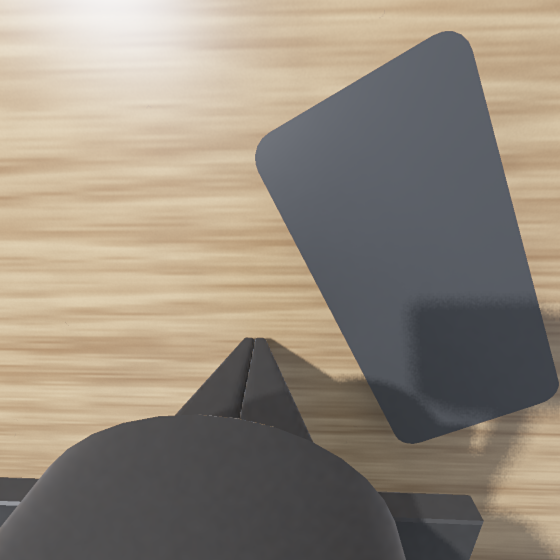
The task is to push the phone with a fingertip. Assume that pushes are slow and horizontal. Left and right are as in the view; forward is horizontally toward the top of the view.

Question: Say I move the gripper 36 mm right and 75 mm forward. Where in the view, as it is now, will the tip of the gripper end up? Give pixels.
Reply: (351, 172)

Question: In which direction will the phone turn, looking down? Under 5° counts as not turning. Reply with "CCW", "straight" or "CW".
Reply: CW

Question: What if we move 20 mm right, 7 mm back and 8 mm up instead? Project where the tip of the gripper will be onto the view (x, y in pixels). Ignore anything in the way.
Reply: (299, 375)

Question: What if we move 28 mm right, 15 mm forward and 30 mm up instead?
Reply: (327, 365)
